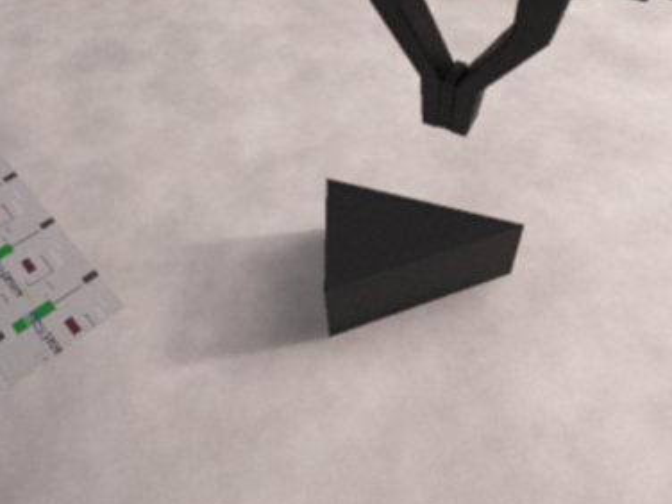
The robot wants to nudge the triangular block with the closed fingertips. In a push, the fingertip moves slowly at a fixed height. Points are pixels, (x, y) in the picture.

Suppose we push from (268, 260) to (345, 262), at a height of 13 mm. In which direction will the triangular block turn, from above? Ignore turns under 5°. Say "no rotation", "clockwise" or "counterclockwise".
no rotation
